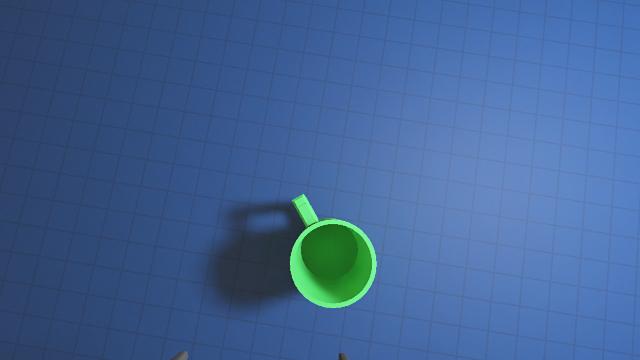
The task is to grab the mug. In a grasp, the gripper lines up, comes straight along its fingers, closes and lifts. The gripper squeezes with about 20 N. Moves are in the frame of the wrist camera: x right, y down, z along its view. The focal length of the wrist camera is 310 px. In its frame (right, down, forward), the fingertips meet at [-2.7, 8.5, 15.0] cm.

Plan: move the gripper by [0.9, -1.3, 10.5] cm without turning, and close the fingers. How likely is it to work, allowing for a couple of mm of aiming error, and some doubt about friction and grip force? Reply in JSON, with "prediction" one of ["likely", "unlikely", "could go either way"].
{"prediction": "could go either way"}
